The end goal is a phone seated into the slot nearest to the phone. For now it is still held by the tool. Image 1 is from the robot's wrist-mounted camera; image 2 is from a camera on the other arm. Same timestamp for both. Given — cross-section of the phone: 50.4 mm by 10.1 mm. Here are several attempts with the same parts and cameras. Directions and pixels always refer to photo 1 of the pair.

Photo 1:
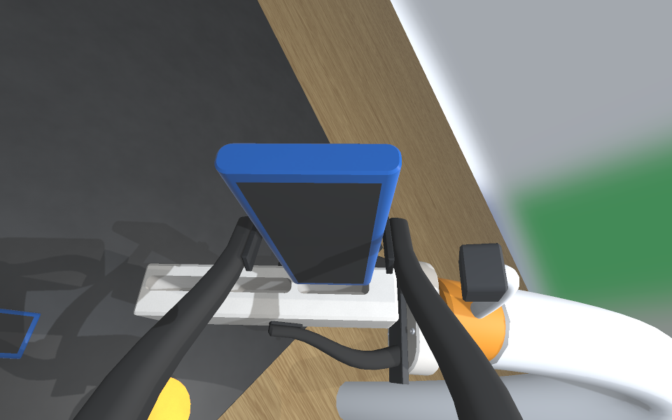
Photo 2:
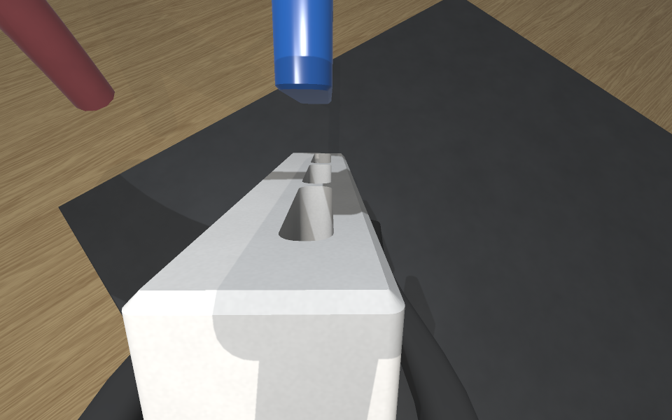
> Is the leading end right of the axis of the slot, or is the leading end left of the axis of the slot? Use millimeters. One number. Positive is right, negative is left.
0.0
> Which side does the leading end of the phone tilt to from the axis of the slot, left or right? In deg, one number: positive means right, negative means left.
0
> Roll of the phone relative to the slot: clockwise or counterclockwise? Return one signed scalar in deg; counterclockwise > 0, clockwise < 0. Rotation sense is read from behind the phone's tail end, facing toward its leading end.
0
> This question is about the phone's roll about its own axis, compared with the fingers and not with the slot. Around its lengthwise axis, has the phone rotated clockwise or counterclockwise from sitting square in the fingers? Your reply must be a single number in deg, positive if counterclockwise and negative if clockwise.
0
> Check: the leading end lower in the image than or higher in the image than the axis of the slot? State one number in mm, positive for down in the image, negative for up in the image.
0.0
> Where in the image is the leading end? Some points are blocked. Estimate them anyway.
(331,277)
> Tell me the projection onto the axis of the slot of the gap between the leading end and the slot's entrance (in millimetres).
26.6 mm

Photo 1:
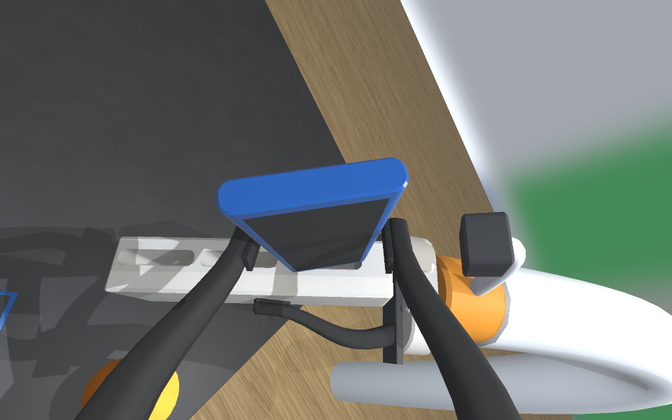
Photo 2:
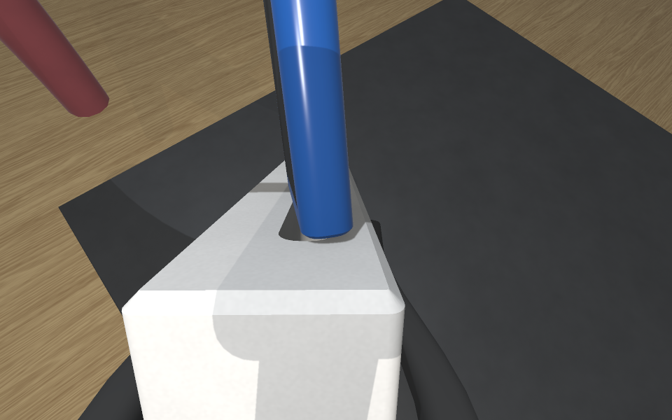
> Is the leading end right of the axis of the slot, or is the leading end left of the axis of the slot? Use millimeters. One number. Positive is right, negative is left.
3.0
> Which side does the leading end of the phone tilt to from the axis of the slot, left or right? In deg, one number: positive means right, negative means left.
-1
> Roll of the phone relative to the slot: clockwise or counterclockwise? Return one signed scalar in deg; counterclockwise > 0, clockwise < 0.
10
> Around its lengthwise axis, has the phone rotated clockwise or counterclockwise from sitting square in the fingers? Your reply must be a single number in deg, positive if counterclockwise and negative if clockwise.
10
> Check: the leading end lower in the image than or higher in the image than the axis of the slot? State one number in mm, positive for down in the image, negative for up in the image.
-0.4
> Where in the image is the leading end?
(327,259)
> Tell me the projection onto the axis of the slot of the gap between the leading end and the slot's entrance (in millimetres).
1.4 mm

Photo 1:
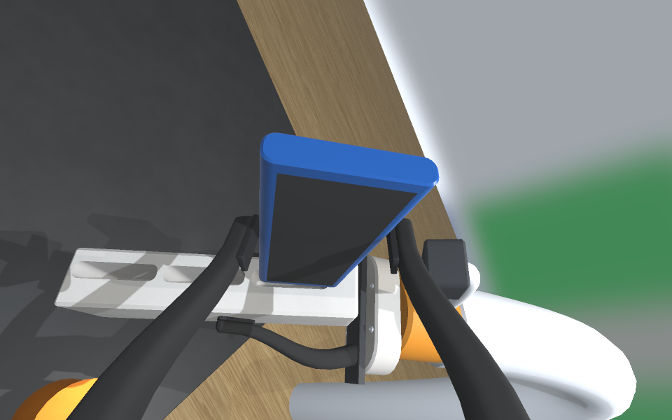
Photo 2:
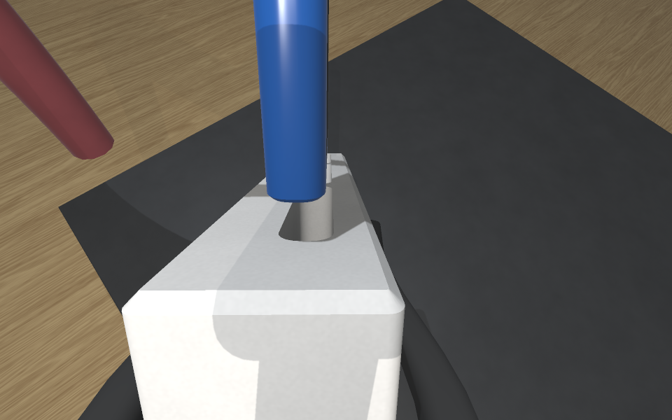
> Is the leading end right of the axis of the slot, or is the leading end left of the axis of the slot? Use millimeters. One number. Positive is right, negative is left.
6.3
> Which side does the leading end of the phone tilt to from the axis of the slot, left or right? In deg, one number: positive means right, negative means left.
-7
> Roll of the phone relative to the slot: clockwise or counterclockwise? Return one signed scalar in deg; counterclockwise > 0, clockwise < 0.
0
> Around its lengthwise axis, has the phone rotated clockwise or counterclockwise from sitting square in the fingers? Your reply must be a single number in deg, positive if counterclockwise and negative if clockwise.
0
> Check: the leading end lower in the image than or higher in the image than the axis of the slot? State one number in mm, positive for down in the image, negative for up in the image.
1.2
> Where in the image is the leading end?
(299,277)
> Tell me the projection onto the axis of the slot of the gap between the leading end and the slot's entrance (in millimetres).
11.8 mm

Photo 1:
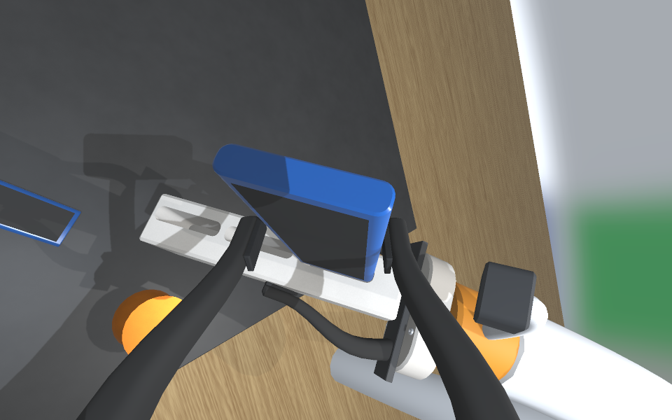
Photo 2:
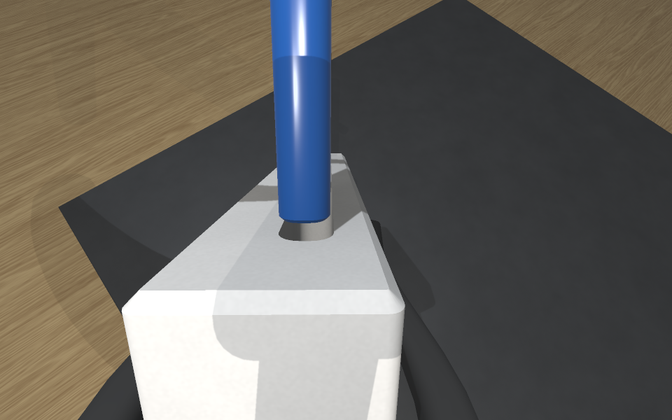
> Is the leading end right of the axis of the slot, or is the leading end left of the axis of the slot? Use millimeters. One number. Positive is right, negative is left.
0.1
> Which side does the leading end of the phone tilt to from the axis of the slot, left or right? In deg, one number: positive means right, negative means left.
0
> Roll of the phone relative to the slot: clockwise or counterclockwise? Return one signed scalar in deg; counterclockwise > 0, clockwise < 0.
0
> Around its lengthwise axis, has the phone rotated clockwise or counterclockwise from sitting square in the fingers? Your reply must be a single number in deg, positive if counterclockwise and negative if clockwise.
-16
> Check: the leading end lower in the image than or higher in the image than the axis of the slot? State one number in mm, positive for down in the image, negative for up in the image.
0.3
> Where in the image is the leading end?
(335,264)
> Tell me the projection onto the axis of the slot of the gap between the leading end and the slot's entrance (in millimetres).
3.1 mm

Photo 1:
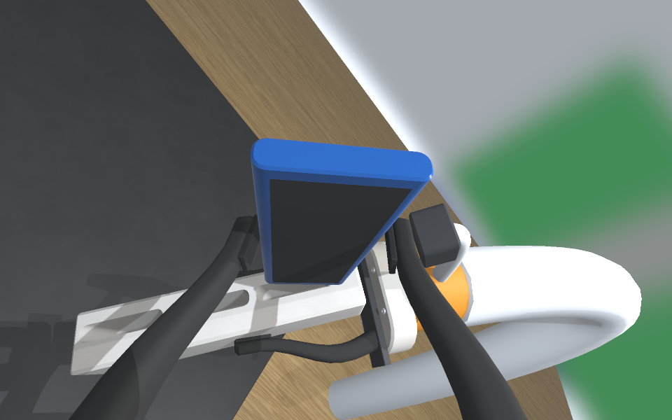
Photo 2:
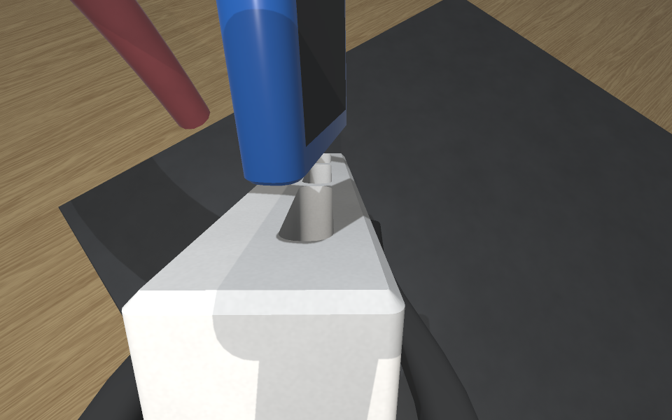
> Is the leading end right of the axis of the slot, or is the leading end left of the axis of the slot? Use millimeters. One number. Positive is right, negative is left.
9.3
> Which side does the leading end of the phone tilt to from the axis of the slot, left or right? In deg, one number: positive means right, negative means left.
-10
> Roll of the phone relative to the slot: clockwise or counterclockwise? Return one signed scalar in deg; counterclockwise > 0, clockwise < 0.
-12
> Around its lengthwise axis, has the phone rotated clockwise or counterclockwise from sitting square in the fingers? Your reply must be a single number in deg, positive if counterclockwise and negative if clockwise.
3
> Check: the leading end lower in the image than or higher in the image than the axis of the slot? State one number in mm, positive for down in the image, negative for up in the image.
-2.3
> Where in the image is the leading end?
(305,276)
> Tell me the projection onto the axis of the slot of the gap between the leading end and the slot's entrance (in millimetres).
16.2 mm

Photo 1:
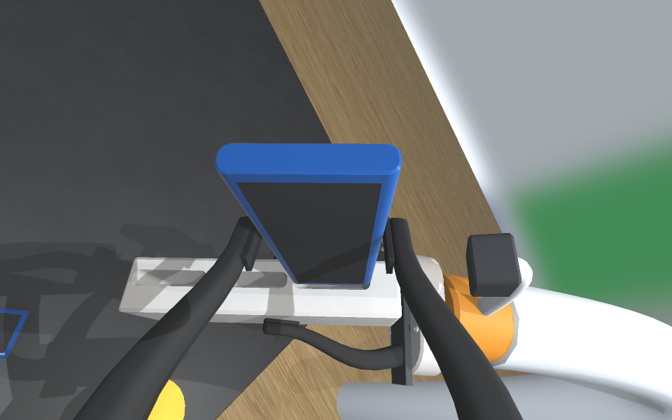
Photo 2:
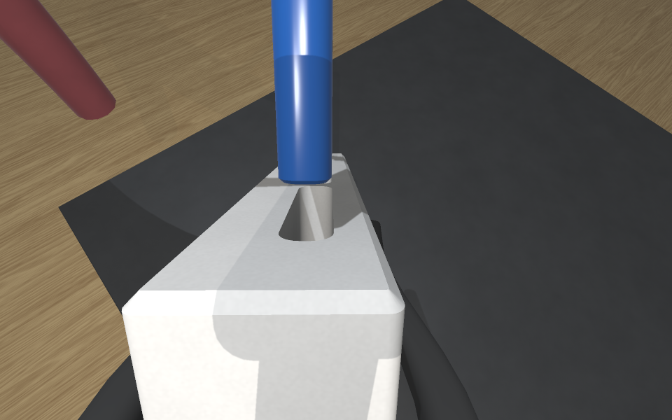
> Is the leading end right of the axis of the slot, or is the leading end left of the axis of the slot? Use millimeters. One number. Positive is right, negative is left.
0.3
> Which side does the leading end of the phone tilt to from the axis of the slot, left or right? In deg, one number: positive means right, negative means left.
0
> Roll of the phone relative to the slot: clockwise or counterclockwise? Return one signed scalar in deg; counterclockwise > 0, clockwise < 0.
0
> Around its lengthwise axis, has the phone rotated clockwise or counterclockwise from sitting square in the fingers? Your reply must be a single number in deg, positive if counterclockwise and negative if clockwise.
0
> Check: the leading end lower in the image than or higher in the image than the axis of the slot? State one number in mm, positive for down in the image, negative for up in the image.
0.0
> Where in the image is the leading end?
(331,277)
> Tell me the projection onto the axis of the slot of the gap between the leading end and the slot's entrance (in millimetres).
10.6 mm
